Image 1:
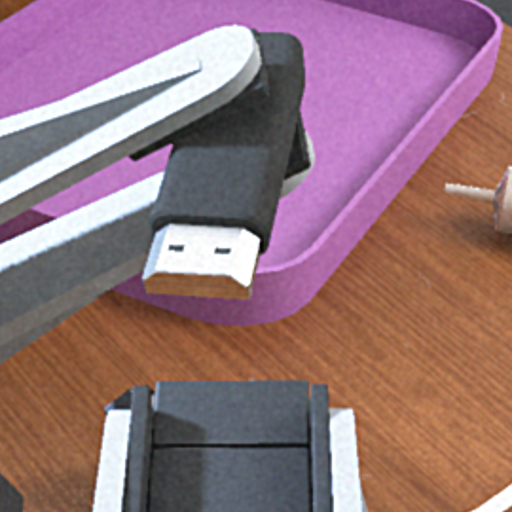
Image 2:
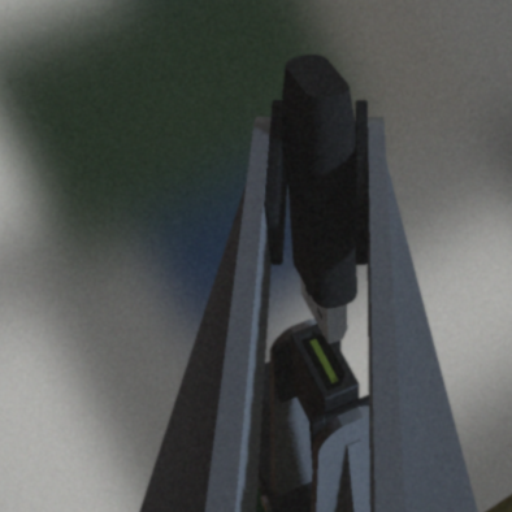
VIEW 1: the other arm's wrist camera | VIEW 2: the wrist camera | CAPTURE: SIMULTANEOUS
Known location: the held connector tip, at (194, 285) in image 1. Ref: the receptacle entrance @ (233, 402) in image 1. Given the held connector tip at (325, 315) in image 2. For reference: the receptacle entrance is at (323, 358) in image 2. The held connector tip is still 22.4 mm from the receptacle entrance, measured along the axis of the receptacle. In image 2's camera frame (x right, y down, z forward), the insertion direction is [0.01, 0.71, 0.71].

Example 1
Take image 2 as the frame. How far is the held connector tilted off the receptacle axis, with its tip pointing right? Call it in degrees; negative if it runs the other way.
0.1
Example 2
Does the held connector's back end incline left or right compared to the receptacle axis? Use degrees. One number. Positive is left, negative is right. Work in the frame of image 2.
0.1
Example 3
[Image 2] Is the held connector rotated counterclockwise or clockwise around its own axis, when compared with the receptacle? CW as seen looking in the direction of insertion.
Clockwise
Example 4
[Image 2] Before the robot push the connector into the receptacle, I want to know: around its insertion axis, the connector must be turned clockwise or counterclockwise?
Counterclockwise
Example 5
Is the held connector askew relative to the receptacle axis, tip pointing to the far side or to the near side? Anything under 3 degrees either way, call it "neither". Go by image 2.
Near side
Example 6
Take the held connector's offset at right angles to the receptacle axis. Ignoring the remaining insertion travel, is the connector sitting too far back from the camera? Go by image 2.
No.
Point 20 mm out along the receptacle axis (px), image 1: (235, 288)
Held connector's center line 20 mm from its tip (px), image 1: (222, 182)
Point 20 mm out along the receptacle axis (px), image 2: (321, 299)
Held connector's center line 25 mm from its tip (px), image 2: (321, 207)
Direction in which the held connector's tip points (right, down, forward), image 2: [0.02, 0.82, 0.57]
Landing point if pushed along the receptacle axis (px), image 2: (328, 381)
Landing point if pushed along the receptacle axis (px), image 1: (188, 411)
